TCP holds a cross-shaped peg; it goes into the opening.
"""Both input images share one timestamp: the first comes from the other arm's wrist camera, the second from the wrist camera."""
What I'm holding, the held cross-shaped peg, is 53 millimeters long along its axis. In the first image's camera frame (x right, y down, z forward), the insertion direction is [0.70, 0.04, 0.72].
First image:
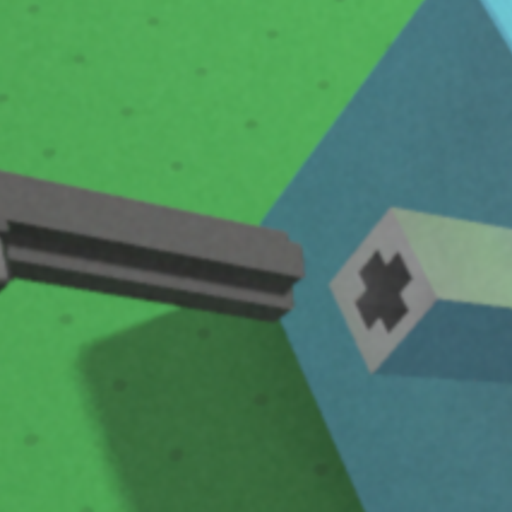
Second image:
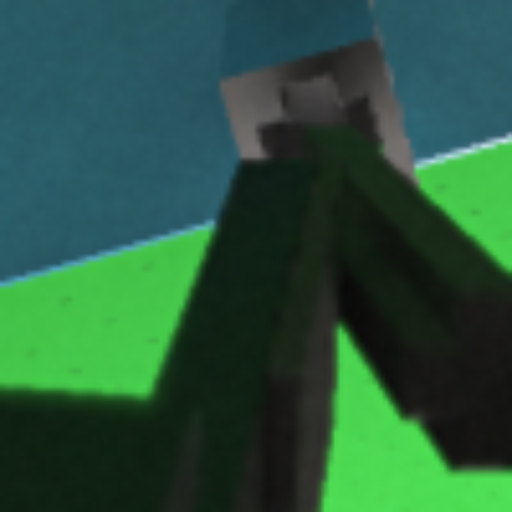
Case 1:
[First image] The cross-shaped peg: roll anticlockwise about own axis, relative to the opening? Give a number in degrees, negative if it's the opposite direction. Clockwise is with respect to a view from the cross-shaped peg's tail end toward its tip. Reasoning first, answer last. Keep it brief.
Across its tip, its midline runs from [282, 245] to [287, 312]
Matched to the opening, that would run from [276, 251] to [293, 306]
So it's rolled about 18° clockwise
Answer: -18
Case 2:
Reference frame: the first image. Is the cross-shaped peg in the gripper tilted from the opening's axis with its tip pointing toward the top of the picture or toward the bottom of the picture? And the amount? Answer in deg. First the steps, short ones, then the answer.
Tip at [284, 278]
20 mm back along its center line: [88, 240]
If it were straight, that would be at [100, 255]
The difference has a component of 13.7 px toward the top of the picture
At about 11.43 px/mm, that's 13.7 / 11.43 = 1.2 mm
Its tail end leans asin(1.2 / 20) = 3° that way, so its tip points toward the bottom of the picture
Answer: Down, 3°
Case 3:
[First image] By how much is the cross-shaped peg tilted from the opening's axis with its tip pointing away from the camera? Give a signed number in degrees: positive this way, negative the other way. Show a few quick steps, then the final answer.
If it were straight, the cross-shaped peg would be seen about 53° from end-on
It's seen about 62° from end-on
Its tail end leans 62 - 53 = 9° further from the camera, so its tip points nearer to the camera
Answer: -9
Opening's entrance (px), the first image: [381, 291]
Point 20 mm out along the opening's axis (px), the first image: [220, 271]
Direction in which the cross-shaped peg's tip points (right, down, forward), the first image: [0.78, 0.12, 0.61]
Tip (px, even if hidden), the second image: [324, 184]
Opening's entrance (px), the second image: [320, 138]
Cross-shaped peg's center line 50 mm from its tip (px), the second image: [477, 366]
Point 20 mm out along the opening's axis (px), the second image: [326, 214]
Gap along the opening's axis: 12.5 mm
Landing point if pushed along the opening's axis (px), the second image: [320, 139]
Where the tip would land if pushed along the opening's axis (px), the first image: [381, 290]
